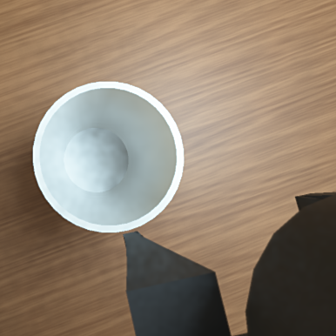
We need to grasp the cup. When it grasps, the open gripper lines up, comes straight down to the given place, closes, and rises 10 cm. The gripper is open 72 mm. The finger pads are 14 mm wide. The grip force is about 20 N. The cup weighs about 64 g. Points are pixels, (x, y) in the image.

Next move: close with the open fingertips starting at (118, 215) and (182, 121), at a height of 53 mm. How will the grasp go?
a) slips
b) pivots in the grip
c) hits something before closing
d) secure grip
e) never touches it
c
